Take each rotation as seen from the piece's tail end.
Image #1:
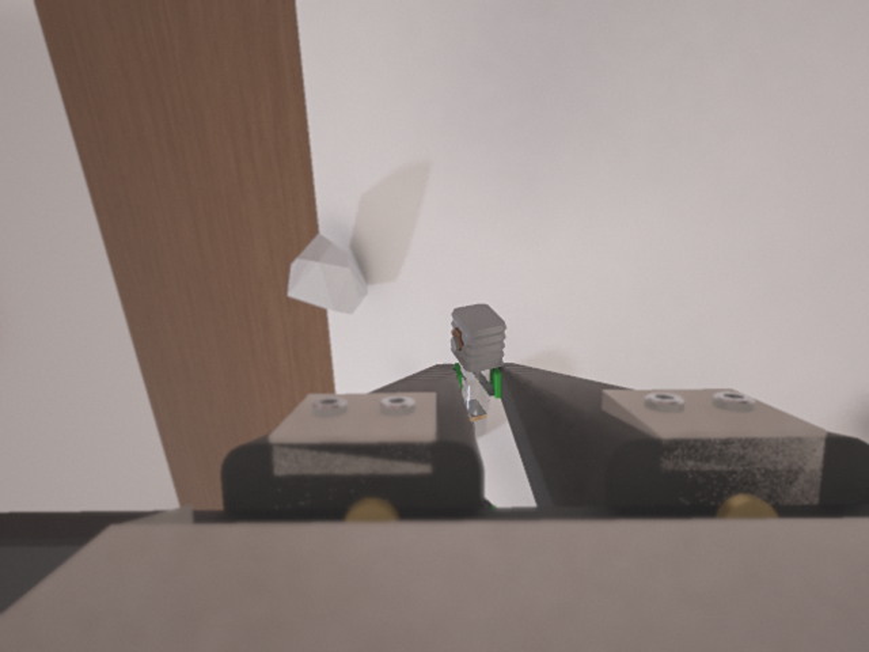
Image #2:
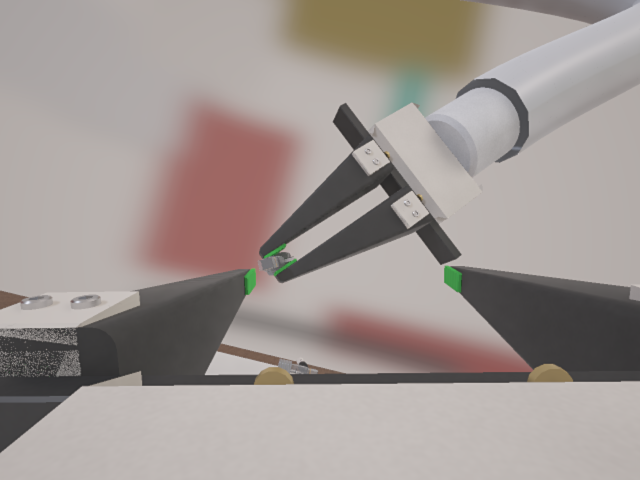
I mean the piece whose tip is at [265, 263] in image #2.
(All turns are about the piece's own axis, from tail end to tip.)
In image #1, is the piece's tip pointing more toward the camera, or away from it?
Away
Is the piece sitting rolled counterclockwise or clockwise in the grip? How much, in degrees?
Counterclockwise, 20 deg
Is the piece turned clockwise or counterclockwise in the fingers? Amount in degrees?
Counterclockwise, 20 deg
